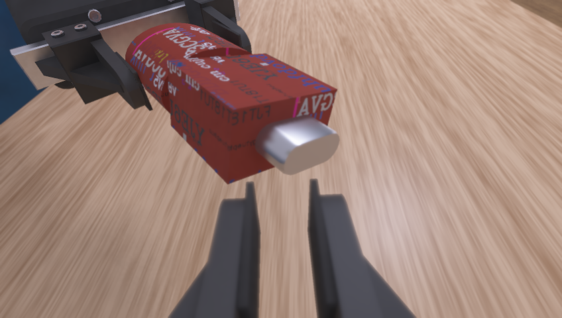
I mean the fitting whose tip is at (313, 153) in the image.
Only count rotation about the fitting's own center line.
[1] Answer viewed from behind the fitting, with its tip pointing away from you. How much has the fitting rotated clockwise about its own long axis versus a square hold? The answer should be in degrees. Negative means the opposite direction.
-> -16
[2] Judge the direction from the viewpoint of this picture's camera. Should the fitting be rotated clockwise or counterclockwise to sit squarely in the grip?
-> Counterclockwise
